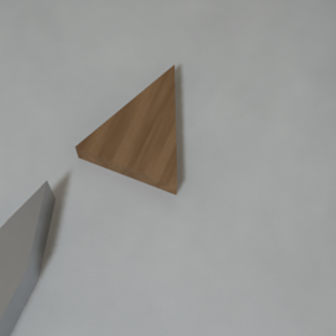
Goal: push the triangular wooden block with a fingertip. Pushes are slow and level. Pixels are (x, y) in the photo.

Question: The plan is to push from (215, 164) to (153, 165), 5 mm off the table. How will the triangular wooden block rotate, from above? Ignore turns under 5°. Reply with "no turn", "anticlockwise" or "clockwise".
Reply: clockwise
